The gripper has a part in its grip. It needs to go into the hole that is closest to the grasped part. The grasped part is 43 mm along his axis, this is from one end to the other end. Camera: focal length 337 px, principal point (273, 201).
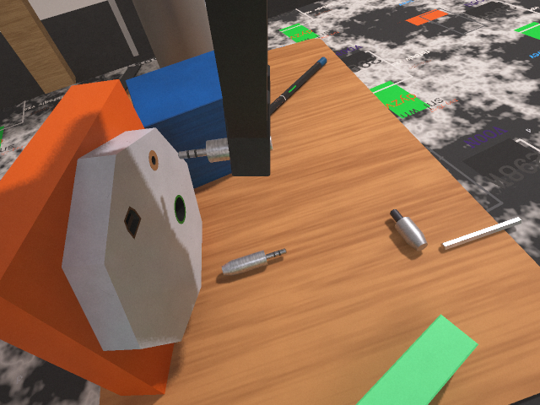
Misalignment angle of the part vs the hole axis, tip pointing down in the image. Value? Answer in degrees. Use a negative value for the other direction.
1.2
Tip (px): (179, 155)
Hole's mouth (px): (153, 160)
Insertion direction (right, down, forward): [-0.99, 0.09, 0.11]
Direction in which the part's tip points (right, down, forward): [-0.99, 0.12, 0.08]
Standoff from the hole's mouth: 1.3 cm
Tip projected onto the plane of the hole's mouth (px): (152, 158)
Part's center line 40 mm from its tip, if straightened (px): (265, 145)
